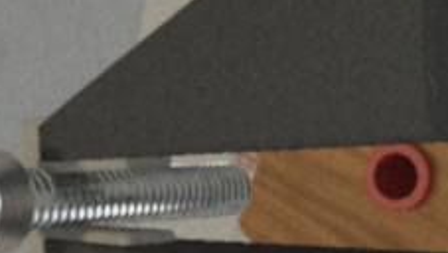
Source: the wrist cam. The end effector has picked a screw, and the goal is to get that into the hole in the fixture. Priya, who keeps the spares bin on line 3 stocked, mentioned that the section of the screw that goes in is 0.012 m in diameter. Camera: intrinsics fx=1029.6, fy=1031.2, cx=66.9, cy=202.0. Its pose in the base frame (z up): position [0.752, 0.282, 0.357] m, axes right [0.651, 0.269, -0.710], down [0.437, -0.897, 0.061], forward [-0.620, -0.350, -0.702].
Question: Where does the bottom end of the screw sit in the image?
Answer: x=231, y=189
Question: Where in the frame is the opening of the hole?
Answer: x=395, y=176
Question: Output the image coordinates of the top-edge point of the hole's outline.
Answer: x=393, y=152
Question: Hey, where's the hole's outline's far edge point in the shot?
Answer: x=373, y=178
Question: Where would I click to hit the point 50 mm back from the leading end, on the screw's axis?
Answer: x=75, y=198
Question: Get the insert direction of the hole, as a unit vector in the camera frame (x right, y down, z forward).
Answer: [0.71, -0.06, 0.70]
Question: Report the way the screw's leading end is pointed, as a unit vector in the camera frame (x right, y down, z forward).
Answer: [0.70, -0.04, 0.72]
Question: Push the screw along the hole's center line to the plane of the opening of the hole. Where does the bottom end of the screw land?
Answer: x=379, y=176
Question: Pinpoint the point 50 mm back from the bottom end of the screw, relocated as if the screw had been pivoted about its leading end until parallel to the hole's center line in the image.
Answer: x=72, y=203
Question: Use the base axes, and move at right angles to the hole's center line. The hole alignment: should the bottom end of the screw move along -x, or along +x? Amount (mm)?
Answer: +x, 4.0 mm
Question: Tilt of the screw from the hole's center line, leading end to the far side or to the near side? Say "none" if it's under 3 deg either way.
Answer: none
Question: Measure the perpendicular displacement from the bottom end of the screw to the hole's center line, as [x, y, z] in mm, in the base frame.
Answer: [4.0, 2.0, 0.0]
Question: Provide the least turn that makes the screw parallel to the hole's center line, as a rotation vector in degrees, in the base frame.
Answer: [1, 0, 0]
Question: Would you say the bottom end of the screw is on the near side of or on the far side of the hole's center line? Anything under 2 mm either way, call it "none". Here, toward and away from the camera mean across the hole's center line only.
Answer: Far side
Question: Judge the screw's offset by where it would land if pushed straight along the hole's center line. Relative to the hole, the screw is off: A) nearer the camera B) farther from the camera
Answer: B
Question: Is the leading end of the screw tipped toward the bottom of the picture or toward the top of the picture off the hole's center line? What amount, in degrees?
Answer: Down, 1 deg
